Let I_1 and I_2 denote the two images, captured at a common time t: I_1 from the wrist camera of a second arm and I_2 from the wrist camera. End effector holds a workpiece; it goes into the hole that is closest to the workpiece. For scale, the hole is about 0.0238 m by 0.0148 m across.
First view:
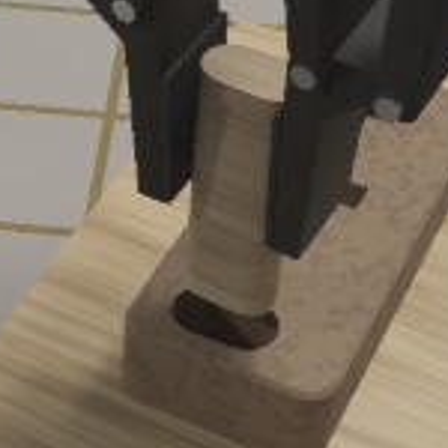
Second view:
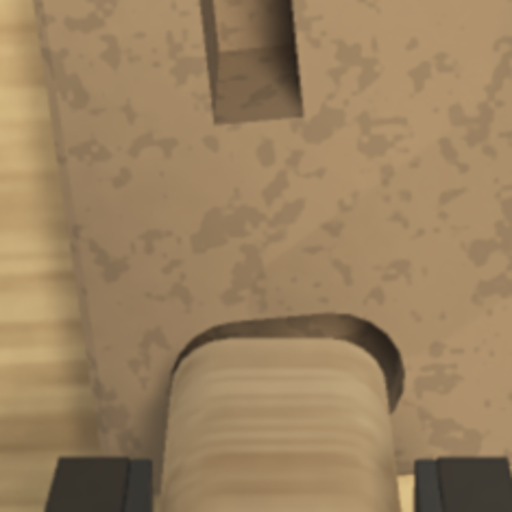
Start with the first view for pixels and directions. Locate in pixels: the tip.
(230, 287)

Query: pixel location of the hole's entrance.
(225, 317)

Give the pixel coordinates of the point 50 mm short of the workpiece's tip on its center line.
(252, 95)

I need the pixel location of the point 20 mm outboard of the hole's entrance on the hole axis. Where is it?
(233, 248)

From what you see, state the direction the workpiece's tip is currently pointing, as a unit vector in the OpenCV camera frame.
[-0.03, 0.67, 0.74]

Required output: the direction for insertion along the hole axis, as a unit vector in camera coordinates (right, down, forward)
[-0.03, 0.67, 0.74]

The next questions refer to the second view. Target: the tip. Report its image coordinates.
(278, 393)

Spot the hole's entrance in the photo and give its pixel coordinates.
(287, 382)

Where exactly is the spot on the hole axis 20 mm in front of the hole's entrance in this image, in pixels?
(290, 501)

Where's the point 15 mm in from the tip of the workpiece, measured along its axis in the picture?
(280, 485)

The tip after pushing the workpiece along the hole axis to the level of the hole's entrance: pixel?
(278, 358)

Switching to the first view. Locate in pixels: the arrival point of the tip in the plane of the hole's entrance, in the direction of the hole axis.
(227, 308)

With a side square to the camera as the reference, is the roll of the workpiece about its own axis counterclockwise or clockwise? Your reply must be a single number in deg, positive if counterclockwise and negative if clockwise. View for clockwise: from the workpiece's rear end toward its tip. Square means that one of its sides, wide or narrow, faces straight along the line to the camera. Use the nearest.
-25

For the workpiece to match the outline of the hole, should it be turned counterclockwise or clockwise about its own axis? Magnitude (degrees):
Counterclockwise, 6°

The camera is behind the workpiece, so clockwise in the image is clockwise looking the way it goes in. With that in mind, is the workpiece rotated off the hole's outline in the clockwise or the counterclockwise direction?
It's rotated off in the clockwise direction.

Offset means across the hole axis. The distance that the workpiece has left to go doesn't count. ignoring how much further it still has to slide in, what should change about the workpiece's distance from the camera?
make it closer
